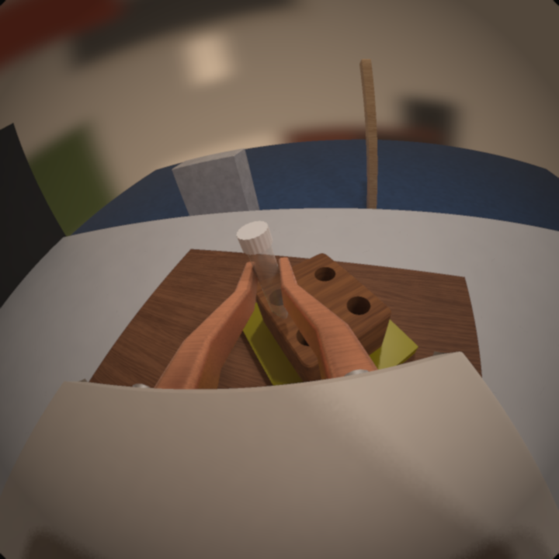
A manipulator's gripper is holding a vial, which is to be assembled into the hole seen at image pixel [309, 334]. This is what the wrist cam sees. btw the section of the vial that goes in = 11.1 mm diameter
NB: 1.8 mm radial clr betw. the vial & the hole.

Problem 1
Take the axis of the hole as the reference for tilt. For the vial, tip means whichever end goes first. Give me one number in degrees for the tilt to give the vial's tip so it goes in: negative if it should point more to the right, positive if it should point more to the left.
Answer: +4°
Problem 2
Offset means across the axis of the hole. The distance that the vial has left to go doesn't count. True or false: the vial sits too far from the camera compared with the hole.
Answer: True
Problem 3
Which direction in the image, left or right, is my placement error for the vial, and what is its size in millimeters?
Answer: Left, 11.6 mm
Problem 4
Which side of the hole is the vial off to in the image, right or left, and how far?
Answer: Left, 11.6 mm
